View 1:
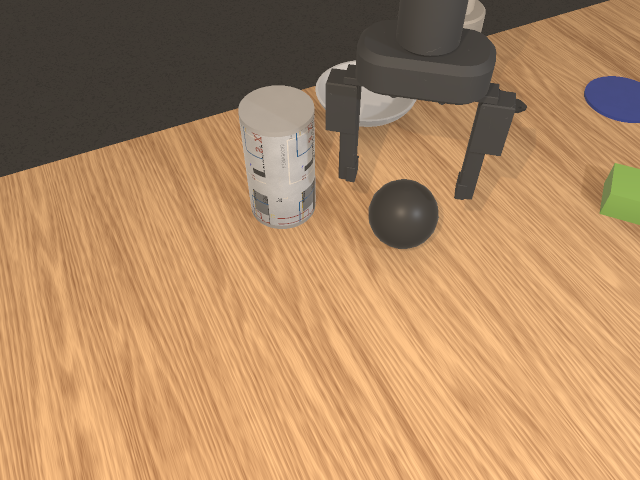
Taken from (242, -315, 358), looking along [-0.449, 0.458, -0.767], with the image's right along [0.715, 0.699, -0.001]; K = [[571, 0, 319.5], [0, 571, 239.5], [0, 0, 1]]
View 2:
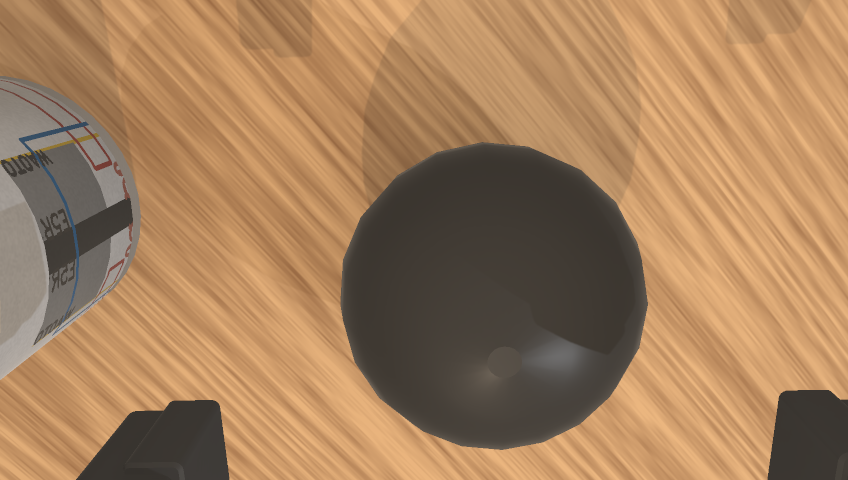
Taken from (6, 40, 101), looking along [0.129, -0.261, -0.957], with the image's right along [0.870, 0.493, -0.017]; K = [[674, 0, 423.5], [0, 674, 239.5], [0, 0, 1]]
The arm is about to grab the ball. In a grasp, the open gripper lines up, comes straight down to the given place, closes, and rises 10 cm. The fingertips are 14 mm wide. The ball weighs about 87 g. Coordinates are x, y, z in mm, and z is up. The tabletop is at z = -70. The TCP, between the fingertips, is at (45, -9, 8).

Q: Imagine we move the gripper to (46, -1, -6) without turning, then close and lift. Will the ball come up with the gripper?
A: No.

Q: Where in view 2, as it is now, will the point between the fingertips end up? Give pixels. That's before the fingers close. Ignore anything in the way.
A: (519, 362)

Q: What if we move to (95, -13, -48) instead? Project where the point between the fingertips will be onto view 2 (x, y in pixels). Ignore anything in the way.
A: (637, 409)

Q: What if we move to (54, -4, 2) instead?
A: (555, 418)
